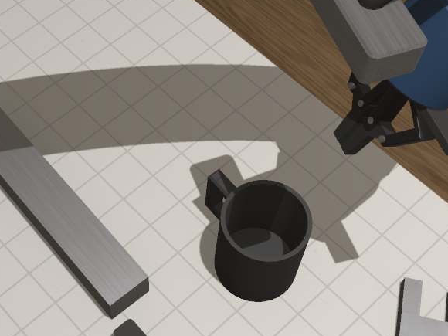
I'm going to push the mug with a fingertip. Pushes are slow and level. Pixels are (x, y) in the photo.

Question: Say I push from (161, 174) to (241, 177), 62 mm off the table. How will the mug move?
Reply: It slides, and turns clockwise by about 35° (seen from above).
